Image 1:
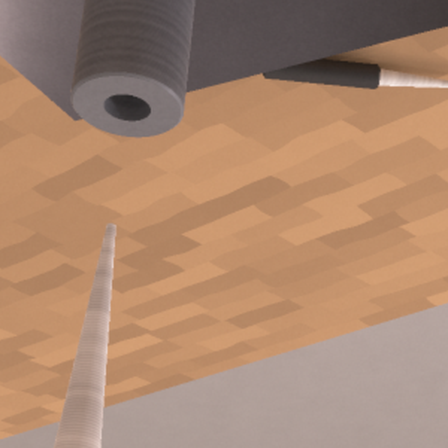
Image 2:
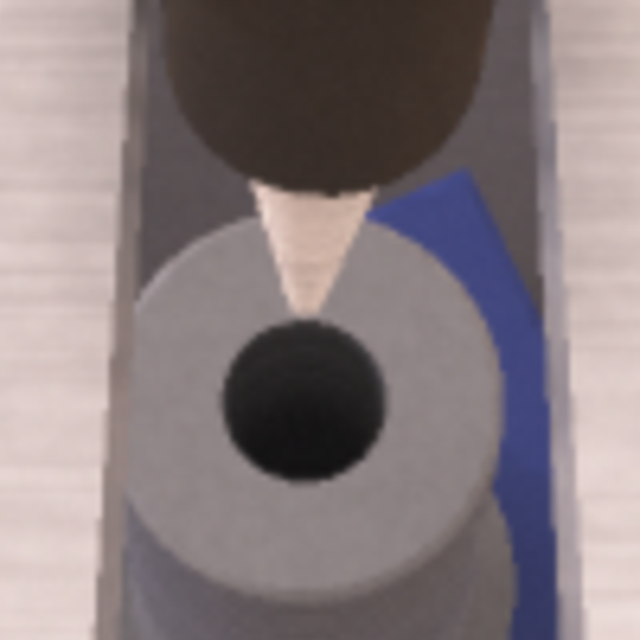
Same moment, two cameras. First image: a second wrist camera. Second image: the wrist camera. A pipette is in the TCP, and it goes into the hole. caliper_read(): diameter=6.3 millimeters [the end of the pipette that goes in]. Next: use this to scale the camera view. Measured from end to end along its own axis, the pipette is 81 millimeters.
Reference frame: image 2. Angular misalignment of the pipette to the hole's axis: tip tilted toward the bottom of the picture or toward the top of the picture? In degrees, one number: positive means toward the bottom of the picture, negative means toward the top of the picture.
-3

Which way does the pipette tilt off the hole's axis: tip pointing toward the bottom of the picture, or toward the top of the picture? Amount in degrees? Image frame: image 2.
Up, 3°

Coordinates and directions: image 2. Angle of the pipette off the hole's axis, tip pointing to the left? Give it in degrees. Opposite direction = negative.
+1

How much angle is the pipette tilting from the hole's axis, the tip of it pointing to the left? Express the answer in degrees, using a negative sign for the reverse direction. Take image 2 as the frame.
+1

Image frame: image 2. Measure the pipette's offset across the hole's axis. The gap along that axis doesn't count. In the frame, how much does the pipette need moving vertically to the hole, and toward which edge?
0.7 mm, toward the top edge

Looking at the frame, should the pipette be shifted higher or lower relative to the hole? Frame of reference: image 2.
Higher
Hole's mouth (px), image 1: (127, 107)
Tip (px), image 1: (111, 225)
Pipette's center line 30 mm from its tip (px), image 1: (80, 429)
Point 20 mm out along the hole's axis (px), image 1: (112, 229)
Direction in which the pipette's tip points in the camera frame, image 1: [0.03, -0.89, 0.46]
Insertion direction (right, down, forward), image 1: [0.02, -0.91, 0.42]
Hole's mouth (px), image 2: (304, 401)
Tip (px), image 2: (305, 298)
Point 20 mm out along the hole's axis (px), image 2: (305, 279)
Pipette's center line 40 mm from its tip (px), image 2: (324, 28)
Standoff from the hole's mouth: 19.8 mm
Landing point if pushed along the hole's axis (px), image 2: (304, 417)
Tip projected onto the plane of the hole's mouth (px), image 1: (126, 105)
